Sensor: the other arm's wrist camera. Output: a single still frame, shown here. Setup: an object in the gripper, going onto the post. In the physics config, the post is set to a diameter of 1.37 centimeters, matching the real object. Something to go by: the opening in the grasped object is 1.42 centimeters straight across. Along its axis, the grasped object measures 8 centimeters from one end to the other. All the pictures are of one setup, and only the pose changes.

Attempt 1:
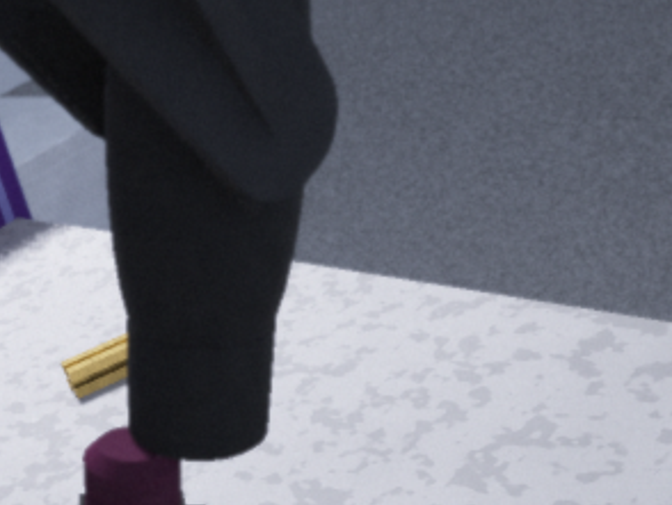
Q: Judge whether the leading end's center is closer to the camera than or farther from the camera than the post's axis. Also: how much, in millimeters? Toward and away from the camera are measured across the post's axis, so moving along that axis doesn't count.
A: farther, 3.9 mm
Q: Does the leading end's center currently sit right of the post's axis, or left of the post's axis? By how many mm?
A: right, 8.9 mm
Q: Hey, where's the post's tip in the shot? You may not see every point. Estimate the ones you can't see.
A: [132, 443]
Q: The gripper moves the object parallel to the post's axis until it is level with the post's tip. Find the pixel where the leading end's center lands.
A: [197, 429]

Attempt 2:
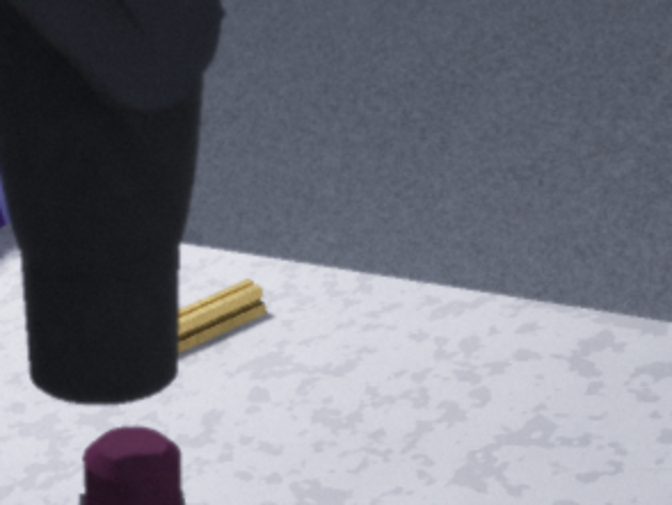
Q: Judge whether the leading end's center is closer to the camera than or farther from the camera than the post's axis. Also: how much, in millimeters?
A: farther, 0.5 mm
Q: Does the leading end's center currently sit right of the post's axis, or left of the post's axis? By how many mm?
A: left, 3.6 mm
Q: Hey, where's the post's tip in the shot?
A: [132, 443]
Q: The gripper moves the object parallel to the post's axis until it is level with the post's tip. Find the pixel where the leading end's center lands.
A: [105, 441]

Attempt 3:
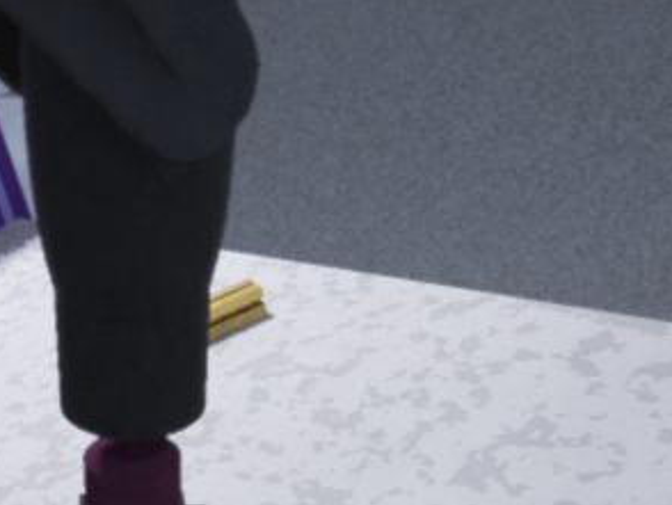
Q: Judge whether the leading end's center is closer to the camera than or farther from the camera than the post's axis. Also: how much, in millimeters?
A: farther, 0.1 mm
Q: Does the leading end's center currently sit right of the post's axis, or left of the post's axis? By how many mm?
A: right, 0.1 mm
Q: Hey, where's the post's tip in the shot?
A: [132, 443]
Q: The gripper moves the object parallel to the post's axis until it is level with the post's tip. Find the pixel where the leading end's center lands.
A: [133, 442]

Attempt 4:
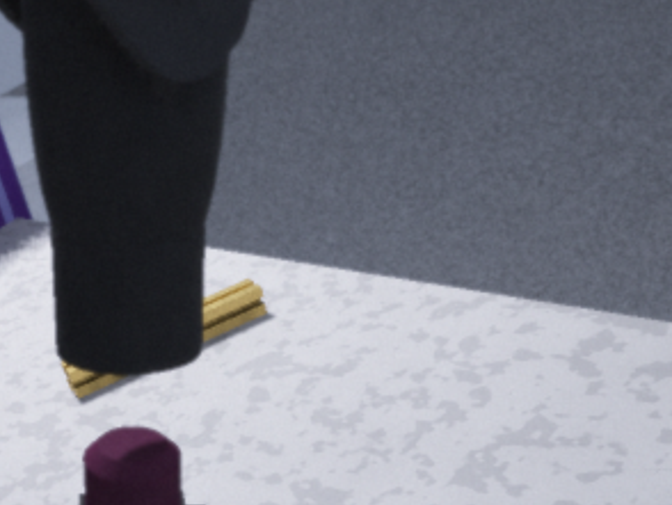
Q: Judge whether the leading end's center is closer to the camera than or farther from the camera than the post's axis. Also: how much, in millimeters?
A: farther, 4.1 mm
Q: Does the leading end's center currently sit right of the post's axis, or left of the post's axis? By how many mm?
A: left, 0.3 mm
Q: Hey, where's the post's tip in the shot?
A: [132, 443]
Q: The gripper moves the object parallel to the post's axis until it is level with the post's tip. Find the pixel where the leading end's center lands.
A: [130, 428]

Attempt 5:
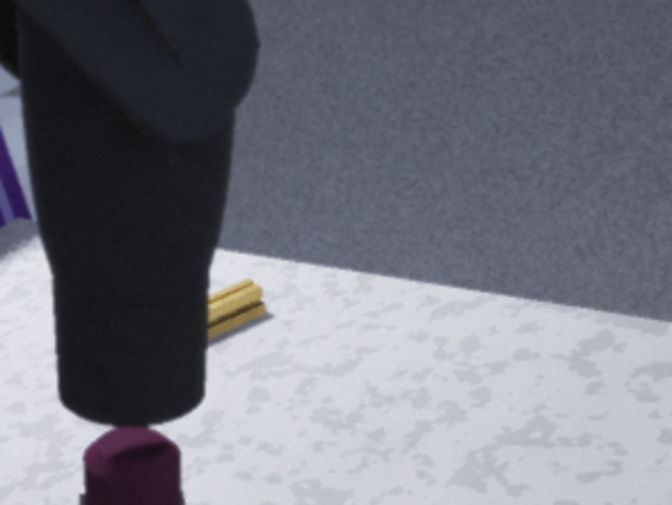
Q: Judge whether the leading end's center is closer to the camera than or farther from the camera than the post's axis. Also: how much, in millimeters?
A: 0.0 mm
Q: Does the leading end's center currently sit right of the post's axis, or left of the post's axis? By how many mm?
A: 0.0 mm
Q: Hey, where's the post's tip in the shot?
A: [132, 443]
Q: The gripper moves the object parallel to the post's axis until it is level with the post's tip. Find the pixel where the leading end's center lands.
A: [132, 443]

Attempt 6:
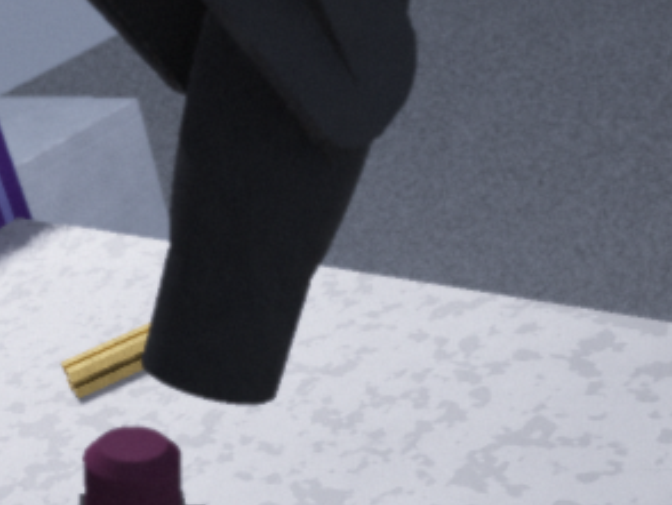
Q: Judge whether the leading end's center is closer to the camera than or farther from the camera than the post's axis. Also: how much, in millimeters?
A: farther, 8.4 mm
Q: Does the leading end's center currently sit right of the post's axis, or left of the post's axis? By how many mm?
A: right, 10.3 mm
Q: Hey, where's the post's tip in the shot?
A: [132, 443]
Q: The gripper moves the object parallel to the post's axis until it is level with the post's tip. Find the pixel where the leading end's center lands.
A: [207, 413]

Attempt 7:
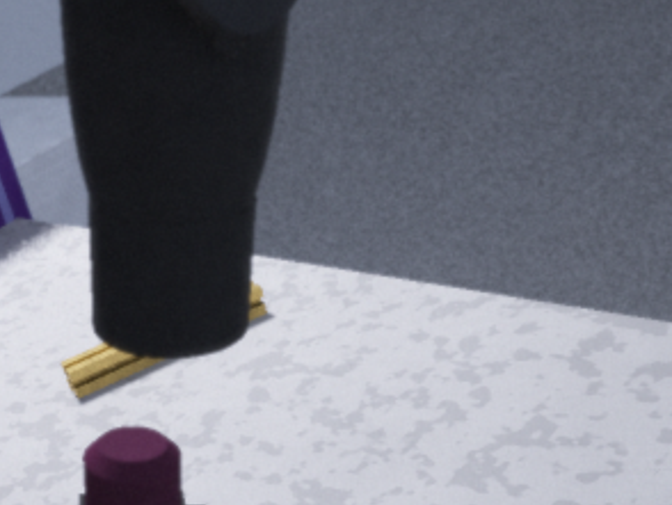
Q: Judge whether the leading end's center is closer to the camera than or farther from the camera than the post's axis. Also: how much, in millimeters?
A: closer, 1.3 mm
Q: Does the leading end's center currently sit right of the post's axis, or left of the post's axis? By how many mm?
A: right, 4.9 mm
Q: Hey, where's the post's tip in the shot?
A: [132, 443]
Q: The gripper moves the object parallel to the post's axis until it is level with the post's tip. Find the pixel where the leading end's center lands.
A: [168, 447]

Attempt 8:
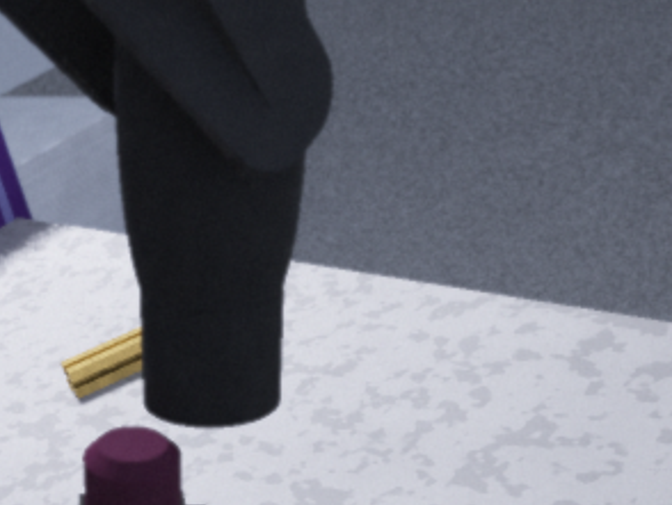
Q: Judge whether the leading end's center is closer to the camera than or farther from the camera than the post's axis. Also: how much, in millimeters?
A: farther, 9.6 mm
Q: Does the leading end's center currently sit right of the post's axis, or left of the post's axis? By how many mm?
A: right, 10.9 mm
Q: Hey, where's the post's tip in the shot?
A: [132, 443]
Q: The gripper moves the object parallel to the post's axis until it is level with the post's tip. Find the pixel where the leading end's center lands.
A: [211, 409]
